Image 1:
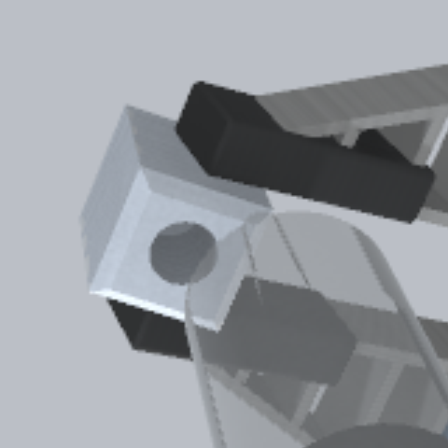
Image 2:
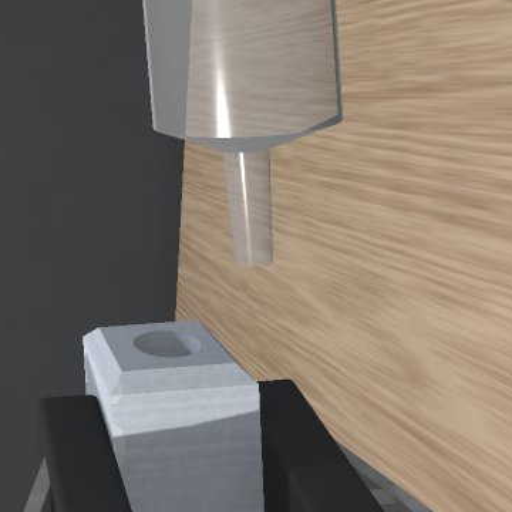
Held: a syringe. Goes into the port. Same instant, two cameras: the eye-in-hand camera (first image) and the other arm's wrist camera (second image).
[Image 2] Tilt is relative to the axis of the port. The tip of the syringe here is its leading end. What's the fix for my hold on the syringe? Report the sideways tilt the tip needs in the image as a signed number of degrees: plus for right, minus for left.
-2°
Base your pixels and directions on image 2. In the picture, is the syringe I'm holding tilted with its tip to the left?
No
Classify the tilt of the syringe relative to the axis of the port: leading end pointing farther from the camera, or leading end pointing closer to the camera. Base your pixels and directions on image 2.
Farther
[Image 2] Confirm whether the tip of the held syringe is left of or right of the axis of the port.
Right
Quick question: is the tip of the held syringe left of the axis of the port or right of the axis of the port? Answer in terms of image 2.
Right
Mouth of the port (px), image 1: (183, 253)
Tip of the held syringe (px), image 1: (260, 228)
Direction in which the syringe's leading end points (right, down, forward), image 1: [-0.07, -0.35, 0.93]
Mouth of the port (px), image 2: (166, 343)
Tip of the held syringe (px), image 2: (254, 260)
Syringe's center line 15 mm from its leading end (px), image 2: (244, 129)
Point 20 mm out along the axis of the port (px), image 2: (158, 175)
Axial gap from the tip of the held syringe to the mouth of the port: 10.2 mm
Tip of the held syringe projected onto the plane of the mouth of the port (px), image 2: (257, 349)
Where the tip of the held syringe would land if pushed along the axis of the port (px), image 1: (244, 188)
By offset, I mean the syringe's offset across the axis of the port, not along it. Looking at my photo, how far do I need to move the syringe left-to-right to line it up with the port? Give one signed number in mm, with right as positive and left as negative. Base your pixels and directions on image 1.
-8.6 mm
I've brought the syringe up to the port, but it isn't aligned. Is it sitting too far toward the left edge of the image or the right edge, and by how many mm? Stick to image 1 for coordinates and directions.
The right edge, 8.6 mm
